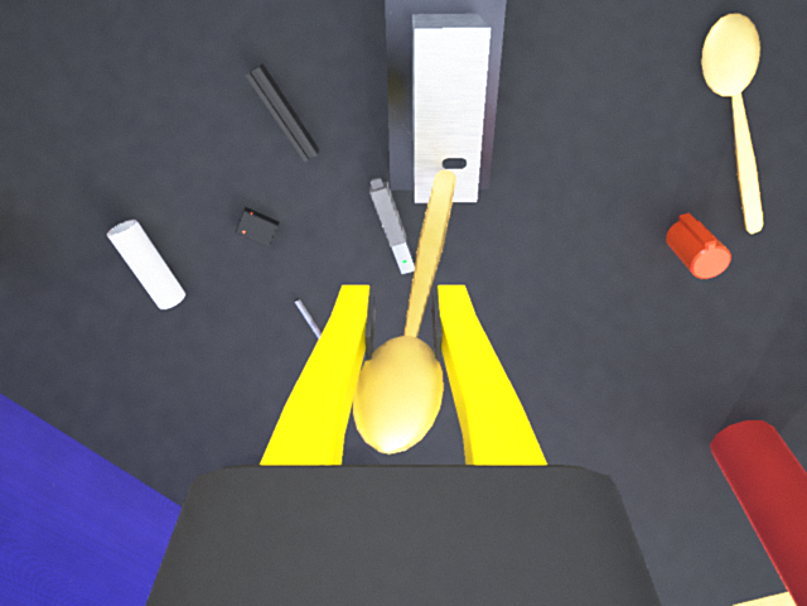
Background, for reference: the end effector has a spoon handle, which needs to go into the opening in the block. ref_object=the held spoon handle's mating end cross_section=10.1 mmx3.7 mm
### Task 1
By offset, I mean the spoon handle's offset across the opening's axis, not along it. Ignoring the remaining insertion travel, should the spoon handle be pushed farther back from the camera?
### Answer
No.
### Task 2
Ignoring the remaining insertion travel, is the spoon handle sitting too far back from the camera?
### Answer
Yes.
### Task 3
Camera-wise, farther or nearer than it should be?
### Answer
Farther
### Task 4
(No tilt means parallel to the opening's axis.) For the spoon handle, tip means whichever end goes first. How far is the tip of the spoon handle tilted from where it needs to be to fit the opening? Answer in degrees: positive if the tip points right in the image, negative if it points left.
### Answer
+14°
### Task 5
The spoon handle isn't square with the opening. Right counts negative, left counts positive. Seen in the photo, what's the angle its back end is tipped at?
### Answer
14°
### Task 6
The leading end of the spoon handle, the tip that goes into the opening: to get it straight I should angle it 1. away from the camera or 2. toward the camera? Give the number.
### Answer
1
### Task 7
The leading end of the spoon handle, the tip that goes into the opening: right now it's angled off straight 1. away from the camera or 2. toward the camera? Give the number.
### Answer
2
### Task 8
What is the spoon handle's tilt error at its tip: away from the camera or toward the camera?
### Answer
The tip is off by 12° toward the camera.
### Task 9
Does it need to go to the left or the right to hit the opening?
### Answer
right
